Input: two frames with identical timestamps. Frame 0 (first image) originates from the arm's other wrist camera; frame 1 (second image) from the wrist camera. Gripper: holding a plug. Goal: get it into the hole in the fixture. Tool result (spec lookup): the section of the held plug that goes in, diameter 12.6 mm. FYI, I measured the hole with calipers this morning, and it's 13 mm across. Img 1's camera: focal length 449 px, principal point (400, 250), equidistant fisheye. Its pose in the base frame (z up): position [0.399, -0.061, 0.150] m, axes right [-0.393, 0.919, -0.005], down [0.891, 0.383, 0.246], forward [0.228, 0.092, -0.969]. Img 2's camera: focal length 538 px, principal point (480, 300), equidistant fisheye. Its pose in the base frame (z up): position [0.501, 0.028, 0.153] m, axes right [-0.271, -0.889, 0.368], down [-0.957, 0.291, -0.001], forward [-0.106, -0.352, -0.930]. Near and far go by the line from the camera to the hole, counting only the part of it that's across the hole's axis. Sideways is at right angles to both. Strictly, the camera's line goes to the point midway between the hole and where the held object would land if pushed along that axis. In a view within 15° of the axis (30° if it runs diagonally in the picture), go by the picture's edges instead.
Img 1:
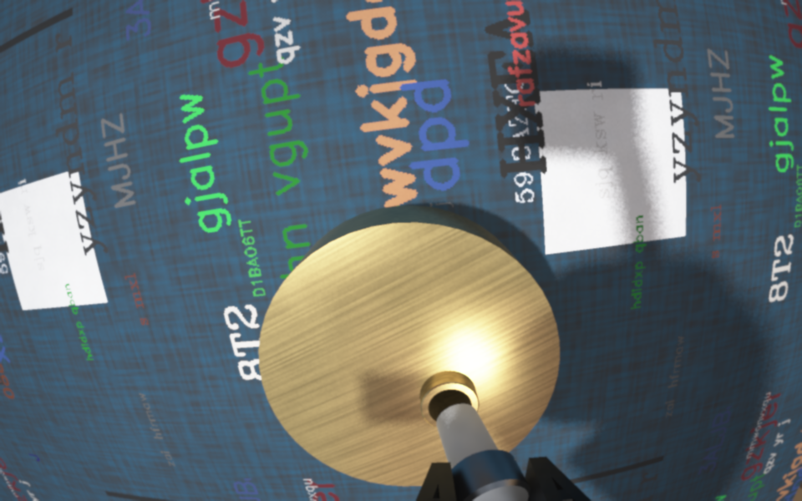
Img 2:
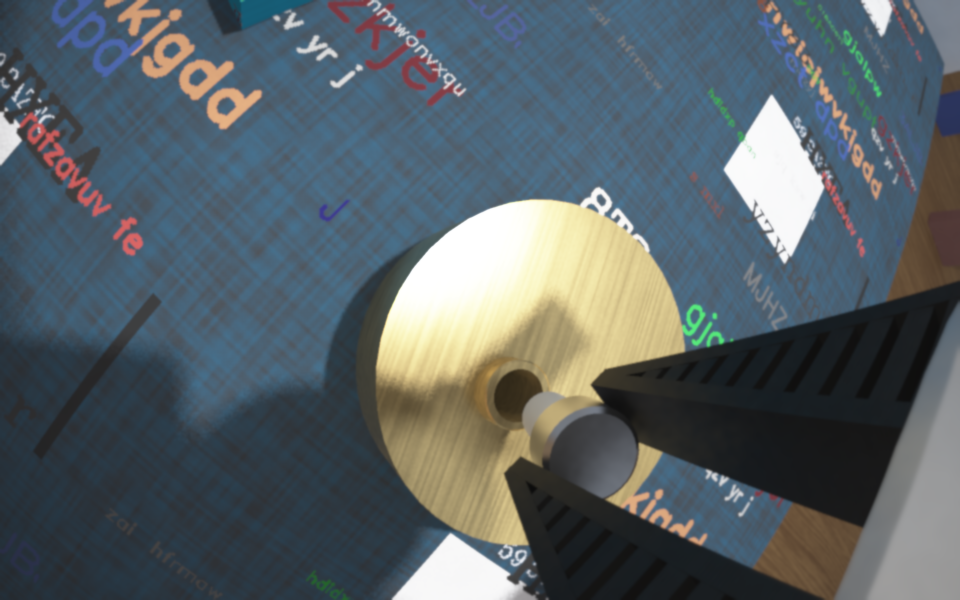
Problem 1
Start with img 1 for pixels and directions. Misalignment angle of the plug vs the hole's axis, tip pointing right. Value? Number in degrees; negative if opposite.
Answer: -10

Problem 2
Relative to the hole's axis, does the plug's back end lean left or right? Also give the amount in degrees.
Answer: Right, 10 deg

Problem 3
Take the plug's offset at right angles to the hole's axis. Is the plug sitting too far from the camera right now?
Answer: No

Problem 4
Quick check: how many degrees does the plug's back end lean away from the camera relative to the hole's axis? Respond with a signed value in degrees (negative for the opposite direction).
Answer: 10

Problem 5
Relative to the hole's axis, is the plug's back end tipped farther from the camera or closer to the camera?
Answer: Farther
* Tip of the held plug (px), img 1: (457, 419)
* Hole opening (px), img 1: (450, 407)
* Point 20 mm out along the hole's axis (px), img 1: (457, 449)
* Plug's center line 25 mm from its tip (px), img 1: (487, 489)
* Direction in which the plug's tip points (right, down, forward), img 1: [-0.19, -0.37, 0.91]
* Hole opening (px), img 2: (518, 395)
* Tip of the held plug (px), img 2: (547, 416)
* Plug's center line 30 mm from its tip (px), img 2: (592, 457)
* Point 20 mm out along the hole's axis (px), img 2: (561, 411)
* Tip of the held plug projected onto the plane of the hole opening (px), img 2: (525, 407)
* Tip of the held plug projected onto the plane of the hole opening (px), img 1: (453, 397)
